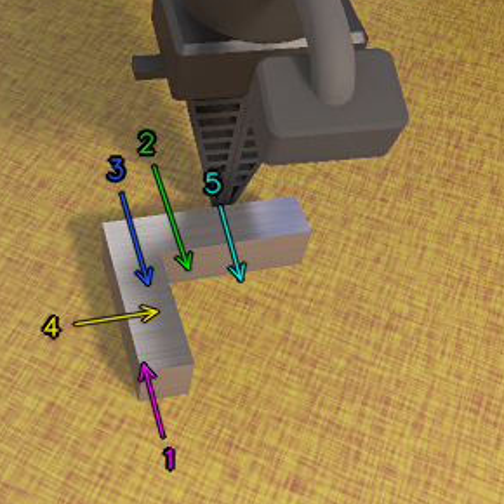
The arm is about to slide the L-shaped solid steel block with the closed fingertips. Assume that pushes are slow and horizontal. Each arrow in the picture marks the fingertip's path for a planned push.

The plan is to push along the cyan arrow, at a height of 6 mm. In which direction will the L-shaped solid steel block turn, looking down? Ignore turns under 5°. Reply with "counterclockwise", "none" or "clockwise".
clockwise
